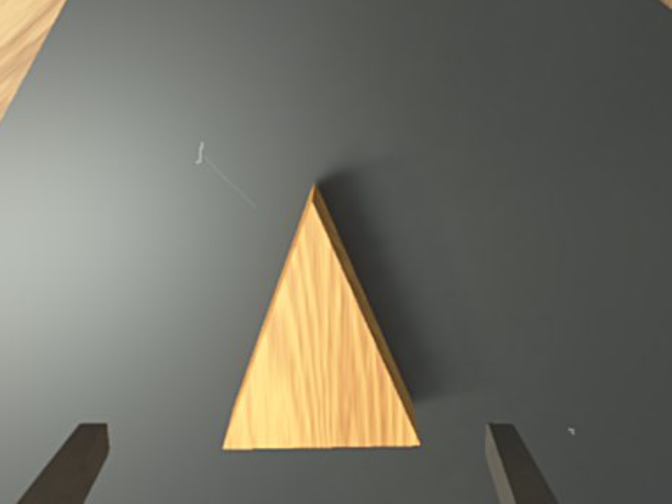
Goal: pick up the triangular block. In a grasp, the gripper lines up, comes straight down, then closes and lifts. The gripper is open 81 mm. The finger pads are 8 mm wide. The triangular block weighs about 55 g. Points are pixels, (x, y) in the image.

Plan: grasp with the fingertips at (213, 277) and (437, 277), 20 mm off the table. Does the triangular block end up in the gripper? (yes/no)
yes
